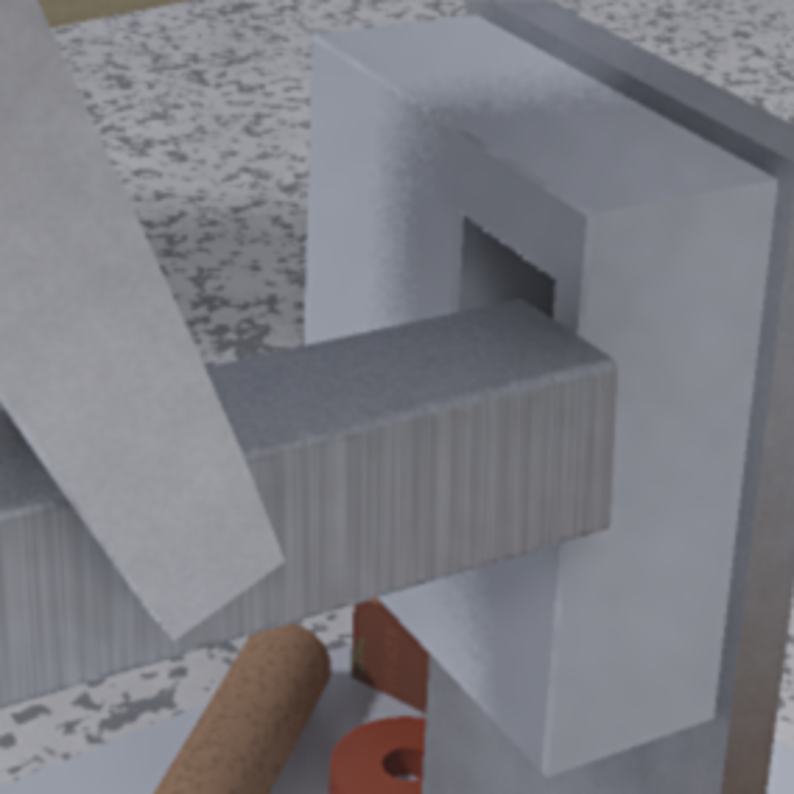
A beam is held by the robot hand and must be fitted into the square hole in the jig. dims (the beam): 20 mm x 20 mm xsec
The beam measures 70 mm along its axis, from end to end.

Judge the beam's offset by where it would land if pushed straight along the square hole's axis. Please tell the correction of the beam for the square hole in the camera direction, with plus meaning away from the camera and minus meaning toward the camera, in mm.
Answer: +14.3 mm
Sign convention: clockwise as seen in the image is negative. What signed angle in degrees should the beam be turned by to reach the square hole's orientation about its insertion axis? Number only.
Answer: -3
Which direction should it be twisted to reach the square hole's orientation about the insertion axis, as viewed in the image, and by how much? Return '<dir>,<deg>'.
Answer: clockwise,3
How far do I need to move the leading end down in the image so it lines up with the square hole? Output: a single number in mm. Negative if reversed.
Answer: -10.4
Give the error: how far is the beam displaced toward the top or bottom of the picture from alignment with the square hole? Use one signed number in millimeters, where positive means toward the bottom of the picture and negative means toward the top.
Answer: +10.4 mm
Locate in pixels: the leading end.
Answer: (561, 412)
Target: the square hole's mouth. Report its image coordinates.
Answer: (497, 330)
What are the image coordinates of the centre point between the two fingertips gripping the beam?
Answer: (162, 529)
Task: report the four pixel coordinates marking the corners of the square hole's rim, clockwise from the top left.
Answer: (457, 217), (551, 283), (539, 447), (449, 372)
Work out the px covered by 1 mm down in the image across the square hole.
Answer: 8.7
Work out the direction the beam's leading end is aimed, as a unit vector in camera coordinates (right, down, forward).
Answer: [0.84, -0.16, 0.52]
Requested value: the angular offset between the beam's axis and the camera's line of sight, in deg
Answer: 60°
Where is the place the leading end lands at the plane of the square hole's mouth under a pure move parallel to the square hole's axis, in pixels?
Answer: (581, 407)
